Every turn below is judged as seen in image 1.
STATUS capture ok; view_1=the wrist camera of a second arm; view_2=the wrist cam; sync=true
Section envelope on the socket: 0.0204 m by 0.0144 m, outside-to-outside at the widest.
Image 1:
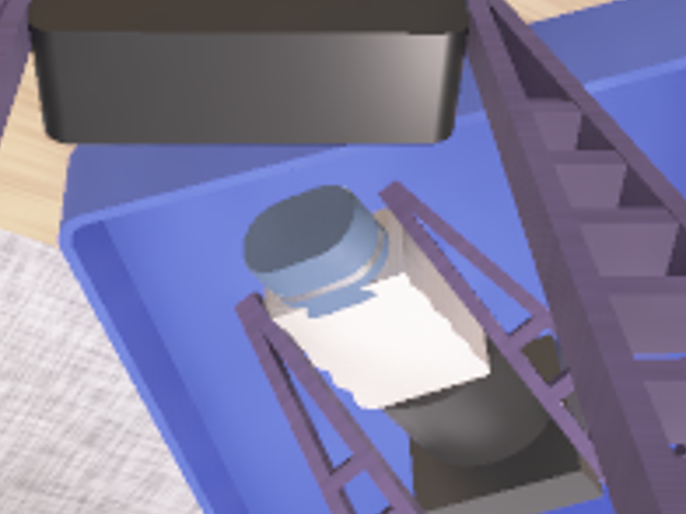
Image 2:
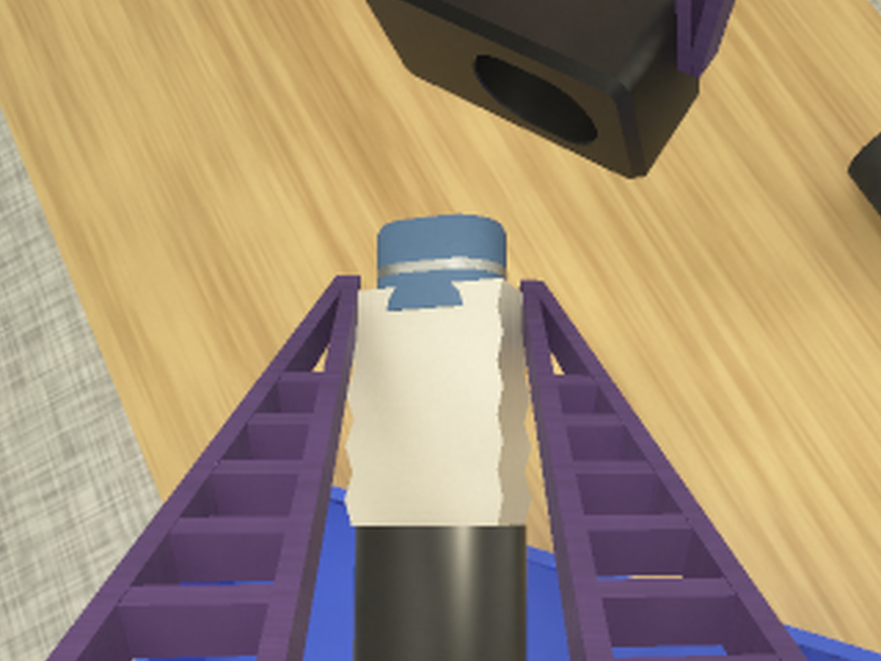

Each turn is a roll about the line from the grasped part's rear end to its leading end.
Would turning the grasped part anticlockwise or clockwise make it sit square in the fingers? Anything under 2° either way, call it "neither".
Anticlockwise
